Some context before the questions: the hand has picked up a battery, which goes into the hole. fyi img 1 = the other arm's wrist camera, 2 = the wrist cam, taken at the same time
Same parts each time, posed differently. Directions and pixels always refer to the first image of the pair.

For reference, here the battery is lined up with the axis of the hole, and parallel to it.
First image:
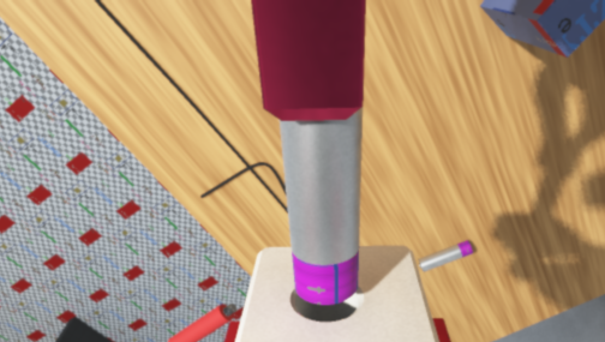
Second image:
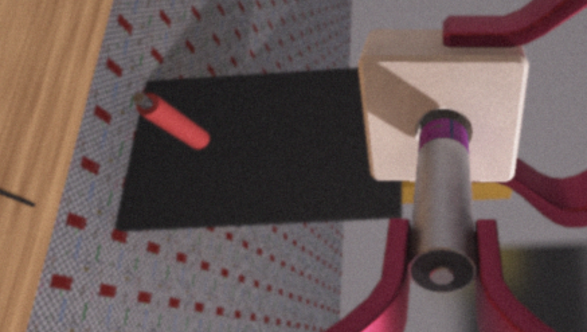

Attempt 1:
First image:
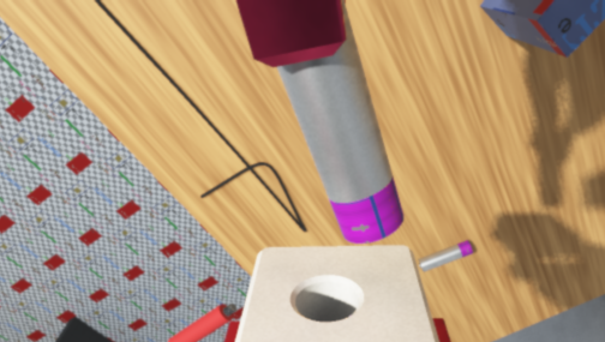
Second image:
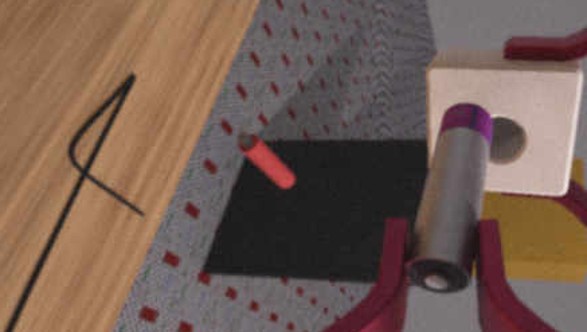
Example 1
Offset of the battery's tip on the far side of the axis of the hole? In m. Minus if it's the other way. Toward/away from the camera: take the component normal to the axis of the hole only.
0.0088
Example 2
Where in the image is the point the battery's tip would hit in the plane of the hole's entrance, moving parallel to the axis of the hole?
(370, 275)
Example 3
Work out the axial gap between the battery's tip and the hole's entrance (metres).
0.0138 m

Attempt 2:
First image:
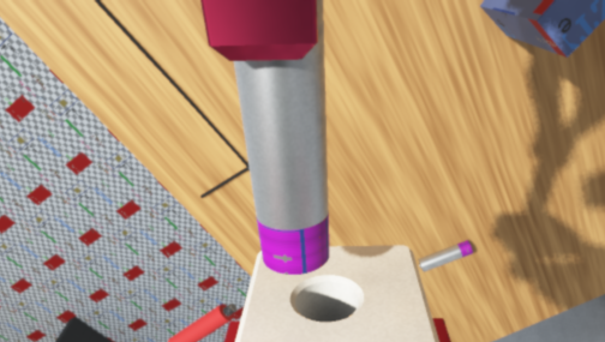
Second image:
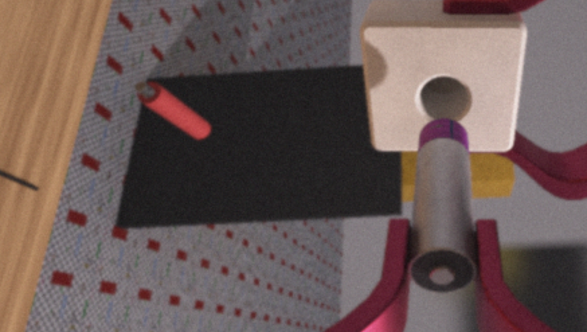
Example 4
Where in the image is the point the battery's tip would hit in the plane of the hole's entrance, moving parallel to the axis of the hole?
(299, 297)
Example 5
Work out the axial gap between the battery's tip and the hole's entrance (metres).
0.0114 m

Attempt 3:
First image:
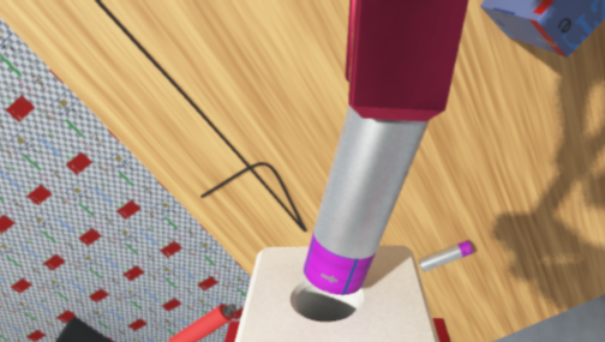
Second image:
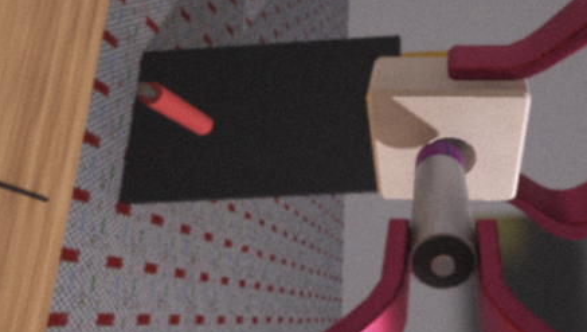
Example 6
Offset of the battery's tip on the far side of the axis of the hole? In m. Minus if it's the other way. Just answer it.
0.0028
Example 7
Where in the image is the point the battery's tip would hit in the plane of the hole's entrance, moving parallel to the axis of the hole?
(333, 289)
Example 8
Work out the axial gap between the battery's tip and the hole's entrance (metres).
0.0040 m

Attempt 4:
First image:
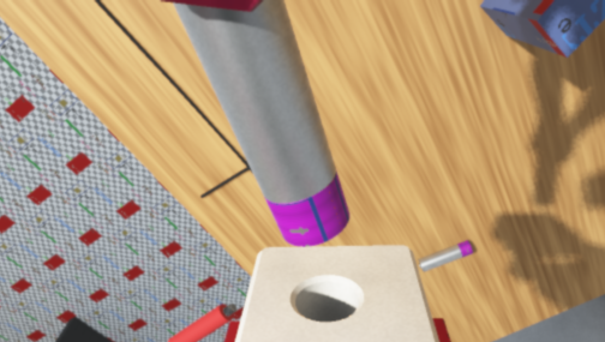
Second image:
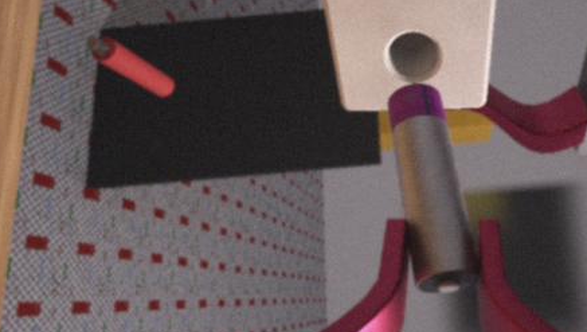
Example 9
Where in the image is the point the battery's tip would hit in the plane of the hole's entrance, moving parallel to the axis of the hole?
(319, 297)
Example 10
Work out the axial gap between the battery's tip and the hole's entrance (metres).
0.0191 m
